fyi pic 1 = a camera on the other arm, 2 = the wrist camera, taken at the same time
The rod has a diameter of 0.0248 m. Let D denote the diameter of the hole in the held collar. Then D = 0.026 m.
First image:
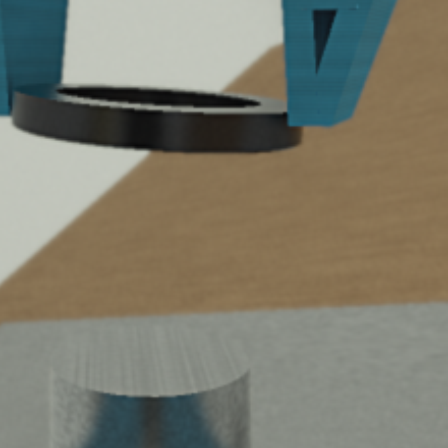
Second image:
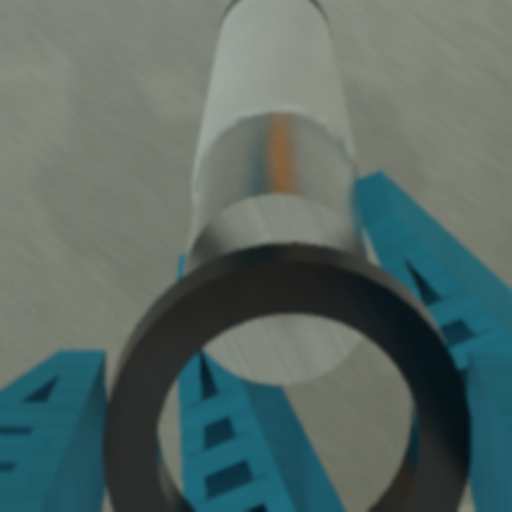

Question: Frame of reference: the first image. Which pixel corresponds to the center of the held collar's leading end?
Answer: (156, 131)
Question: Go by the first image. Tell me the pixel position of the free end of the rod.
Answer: (150, 356)
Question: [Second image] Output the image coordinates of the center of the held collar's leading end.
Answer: (285, 417)
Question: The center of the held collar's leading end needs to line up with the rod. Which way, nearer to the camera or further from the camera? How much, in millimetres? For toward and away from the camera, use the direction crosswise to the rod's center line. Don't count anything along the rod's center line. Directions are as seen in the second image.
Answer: 0.7 mm further
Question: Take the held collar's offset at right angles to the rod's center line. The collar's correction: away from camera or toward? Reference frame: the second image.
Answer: Away from the camera.
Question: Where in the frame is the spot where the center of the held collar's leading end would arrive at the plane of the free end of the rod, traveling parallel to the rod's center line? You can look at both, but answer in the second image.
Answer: (282, 284)
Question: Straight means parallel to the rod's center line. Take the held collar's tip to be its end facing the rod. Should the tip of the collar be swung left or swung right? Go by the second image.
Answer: It should be swung right.
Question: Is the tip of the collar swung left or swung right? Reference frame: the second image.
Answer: It's swung left.
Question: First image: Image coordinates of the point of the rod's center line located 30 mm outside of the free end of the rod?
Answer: (149, 112)
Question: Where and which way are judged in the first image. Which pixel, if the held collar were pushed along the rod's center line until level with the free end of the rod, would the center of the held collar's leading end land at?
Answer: (157, 355)
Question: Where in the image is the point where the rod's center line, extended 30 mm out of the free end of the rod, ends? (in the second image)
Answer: (279, 439)
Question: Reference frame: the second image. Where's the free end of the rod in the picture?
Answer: (277, 289)
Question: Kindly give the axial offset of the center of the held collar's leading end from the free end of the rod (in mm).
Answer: 27.6
